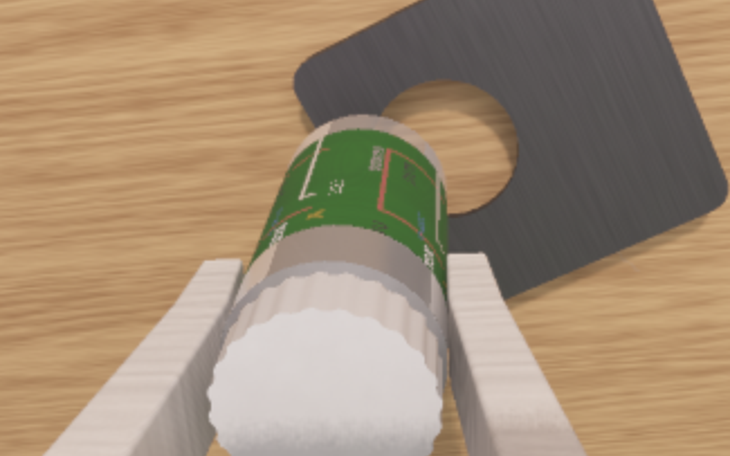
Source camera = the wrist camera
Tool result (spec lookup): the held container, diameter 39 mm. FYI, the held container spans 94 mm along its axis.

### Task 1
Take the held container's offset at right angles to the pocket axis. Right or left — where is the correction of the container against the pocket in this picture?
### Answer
Right

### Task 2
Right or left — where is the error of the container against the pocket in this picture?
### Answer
Left

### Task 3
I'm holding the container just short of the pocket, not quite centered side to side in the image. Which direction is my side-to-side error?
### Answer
Leftward.

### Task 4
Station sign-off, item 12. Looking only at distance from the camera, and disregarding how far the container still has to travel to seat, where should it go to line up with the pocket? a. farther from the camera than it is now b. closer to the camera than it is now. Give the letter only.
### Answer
a

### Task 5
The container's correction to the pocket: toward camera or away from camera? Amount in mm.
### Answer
Away from camera, 2 mm.

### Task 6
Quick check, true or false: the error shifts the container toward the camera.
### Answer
True
